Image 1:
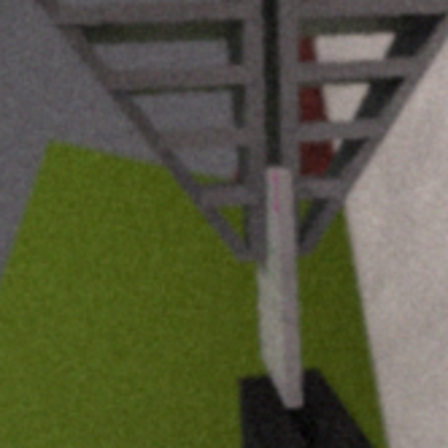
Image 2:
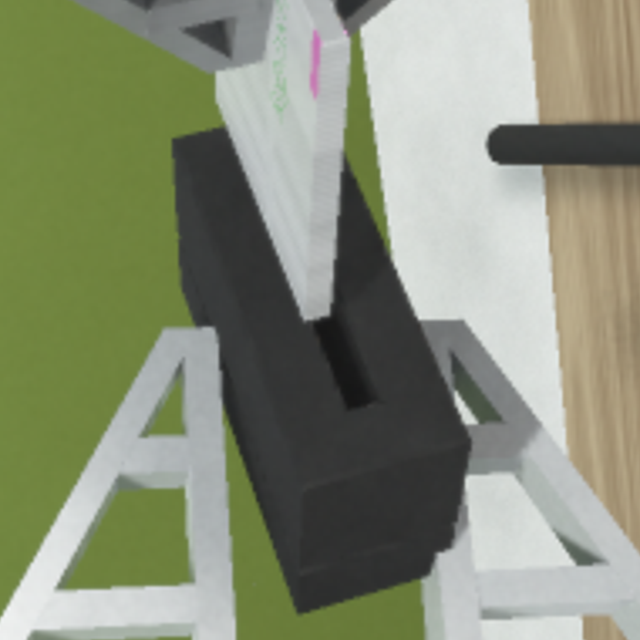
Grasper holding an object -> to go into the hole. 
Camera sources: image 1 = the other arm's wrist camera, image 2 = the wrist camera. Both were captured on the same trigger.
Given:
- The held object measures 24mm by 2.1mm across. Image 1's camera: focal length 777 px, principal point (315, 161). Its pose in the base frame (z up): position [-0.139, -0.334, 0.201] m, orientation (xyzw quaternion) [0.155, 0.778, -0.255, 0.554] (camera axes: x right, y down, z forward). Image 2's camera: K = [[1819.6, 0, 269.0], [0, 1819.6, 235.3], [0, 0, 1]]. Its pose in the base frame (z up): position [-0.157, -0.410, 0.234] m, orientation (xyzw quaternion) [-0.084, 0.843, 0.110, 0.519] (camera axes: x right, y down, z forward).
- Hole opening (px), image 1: (299, 410)
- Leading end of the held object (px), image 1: (280, 379)
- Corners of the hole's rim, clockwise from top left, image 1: (276, 383), (293, 381), (327, 443), (307, 446)
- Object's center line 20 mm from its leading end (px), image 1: (273, 246)
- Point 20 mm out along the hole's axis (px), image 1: (291, 270)
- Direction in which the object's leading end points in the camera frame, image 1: [0.04, 1.00, 0.06]
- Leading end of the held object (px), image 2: (270, 202)
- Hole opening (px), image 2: (313, 278)
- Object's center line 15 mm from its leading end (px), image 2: (273, 81)
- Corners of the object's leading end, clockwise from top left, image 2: (215, 97), (238, 92), (329, 316), (304, 322)
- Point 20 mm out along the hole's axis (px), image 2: (320, 120)
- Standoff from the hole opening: 2.5 mm
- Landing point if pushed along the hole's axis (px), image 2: (269, 220)
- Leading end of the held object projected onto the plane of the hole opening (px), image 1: (281, 396)

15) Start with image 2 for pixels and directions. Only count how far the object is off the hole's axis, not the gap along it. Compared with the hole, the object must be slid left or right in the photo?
Right

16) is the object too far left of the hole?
yes

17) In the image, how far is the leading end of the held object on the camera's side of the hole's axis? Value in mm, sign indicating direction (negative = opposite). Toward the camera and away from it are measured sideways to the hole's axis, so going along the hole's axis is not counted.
-5.8
